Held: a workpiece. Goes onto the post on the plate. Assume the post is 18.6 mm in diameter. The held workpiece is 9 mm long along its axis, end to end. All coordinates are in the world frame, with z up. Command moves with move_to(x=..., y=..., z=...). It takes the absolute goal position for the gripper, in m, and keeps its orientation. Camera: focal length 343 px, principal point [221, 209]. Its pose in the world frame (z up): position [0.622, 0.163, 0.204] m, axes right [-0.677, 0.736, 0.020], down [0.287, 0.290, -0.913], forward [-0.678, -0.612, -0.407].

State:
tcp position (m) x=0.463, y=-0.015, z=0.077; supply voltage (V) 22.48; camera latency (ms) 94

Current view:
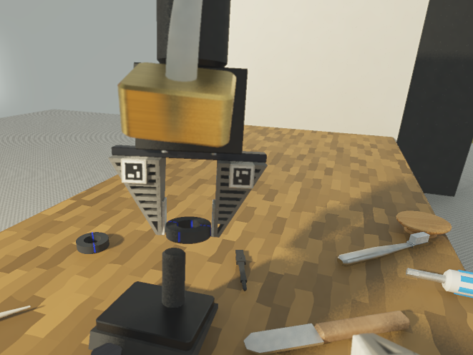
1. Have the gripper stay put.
move_to(x=0.463, y=-0.015, z=0.077)

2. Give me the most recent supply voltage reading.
22.48 V
